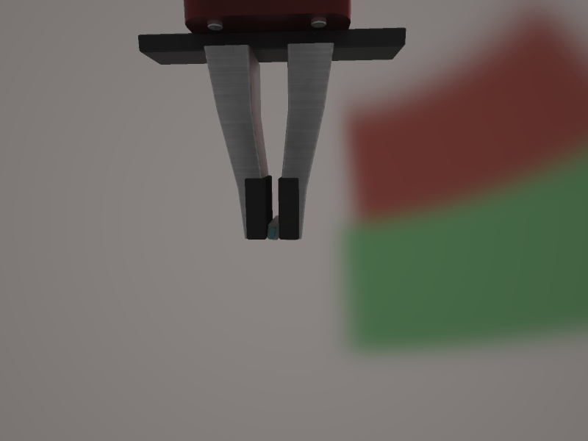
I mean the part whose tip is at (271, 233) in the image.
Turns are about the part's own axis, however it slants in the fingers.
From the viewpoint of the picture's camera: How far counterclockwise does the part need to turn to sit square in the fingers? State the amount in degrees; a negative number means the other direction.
6
